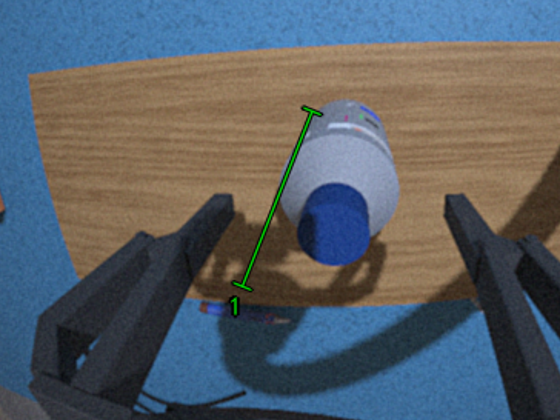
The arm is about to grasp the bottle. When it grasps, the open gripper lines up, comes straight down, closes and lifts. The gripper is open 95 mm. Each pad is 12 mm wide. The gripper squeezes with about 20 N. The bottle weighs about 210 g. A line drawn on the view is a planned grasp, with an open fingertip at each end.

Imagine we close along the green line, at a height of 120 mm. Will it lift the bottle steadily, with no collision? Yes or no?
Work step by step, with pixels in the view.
Open fingertips: (242, 286) and (312, 111)
Way in: clear.
Between the pads: nothing. They close 6 mm to the side of it.
Answer: No
